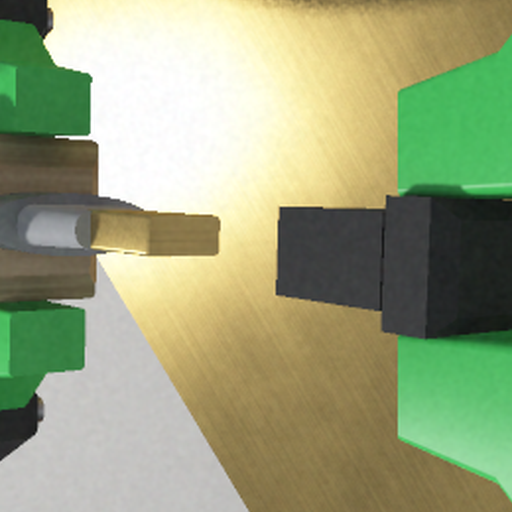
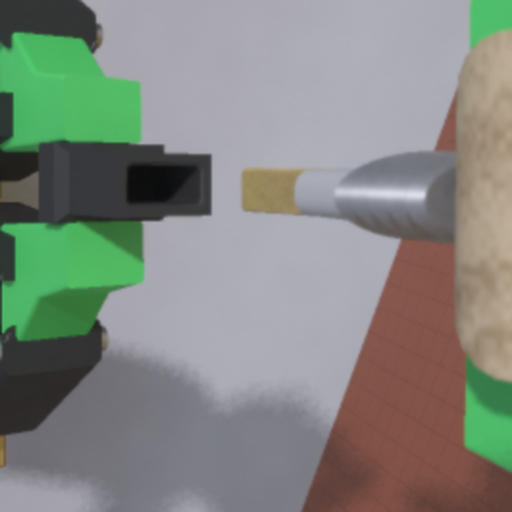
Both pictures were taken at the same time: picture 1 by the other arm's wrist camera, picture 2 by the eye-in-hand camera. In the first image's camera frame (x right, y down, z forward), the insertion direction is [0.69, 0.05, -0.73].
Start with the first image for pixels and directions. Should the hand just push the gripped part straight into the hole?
Yes. It's lined up and straight, so guide it straight in.
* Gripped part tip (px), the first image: [185, 235]
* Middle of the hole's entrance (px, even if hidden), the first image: [331, 250]
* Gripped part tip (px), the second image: [278, 189]
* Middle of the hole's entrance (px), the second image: [166, 185]
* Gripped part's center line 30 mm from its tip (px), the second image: [451, 196]
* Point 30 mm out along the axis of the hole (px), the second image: [291, 189]
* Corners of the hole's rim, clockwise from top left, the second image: [128, 164], [201, 165], [201, 204], [128, 205]
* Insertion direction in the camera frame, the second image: [-0.69, -0.02, 0.72]
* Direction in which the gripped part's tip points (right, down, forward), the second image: [-0.69, -0.02, 0.72]
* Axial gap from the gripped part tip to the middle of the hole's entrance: 27.3 mm
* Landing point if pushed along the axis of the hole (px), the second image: [166, 185]
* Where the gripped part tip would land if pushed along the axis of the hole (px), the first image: [331, 250]
